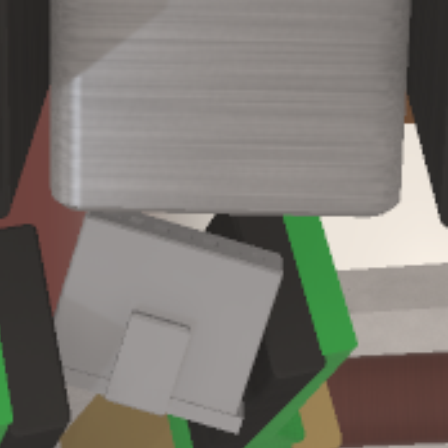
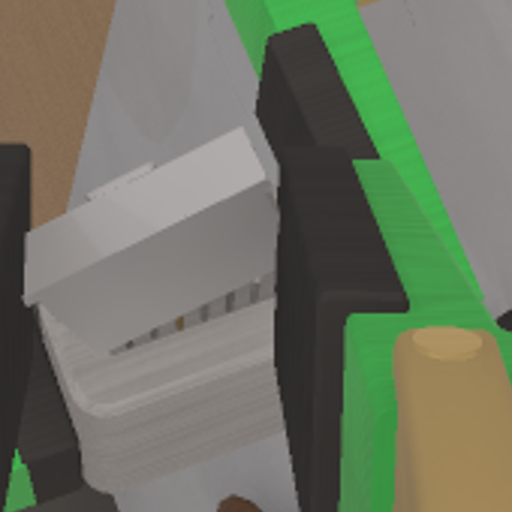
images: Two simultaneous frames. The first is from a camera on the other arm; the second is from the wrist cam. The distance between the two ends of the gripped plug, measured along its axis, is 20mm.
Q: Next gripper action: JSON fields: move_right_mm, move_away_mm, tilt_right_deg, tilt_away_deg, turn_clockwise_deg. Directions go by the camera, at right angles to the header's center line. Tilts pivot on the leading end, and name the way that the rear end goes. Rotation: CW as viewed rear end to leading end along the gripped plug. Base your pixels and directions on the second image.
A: {"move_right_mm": 1.7, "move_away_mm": 2.2, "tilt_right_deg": 17, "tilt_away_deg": 2, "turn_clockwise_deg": 0}
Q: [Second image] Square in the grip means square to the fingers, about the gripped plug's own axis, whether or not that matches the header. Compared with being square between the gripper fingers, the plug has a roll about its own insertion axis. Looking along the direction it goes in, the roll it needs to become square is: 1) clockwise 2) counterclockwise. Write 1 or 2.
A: 1
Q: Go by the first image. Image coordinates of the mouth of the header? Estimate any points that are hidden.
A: (208, 178)
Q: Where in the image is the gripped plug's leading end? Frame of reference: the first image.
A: (186, 234)
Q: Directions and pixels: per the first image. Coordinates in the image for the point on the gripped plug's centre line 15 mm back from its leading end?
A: (148, 350)
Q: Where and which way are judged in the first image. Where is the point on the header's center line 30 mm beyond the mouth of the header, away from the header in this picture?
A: (203, 408)
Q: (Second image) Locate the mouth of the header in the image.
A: (206, 292)
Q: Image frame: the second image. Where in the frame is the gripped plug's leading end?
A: (190, 284)
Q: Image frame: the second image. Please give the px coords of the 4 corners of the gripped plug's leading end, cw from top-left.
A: (79, 312), (284, 211), (305, 256), (96, 358)
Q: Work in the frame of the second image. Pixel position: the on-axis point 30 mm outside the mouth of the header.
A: (216, 178)
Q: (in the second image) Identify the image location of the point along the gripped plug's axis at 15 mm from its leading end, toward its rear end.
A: (148, 232)
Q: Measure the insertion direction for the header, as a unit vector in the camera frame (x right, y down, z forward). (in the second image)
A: [0.02, 0.49, 0.87]
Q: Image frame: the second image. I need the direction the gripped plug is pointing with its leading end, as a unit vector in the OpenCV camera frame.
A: [0.31, 0.46, 0.83]
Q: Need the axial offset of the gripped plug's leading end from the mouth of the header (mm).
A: 7.9 mm
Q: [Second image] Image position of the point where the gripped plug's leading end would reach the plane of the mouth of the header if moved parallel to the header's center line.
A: (189, 311)
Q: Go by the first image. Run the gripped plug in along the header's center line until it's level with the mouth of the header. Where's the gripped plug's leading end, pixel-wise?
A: (187, 172)
